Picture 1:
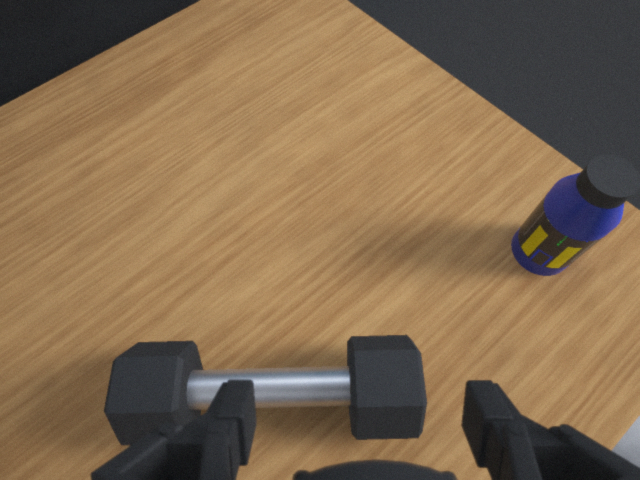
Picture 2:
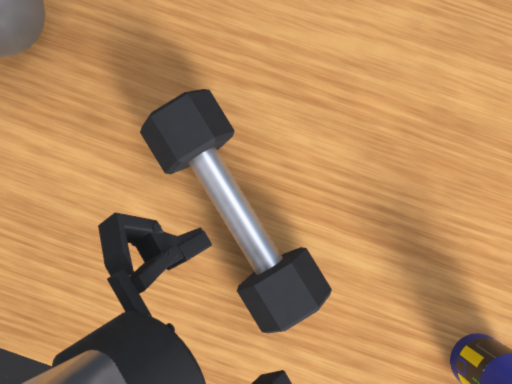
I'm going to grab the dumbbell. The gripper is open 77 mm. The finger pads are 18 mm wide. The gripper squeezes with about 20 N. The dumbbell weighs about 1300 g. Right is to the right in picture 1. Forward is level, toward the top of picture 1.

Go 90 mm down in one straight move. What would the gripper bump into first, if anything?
Nothing
